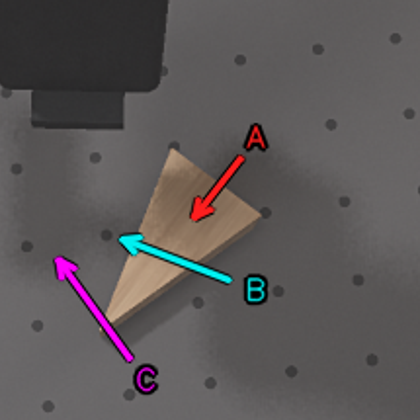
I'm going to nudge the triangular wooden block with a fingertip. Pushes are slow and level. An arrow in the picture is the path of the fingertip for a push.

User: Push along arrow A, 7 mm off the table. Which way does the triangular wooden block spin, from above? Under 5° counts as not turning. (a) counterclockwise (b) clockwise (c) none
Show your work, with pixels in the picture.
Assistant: The push goes from (240, 158) to (195, 216).
In the picture, it goes mostly down.
The center of mass is at (175, 237).
The push's line passes through the center of mass.
Pushing down, through the center of mass, slides it with almost no turn.
Answer: c
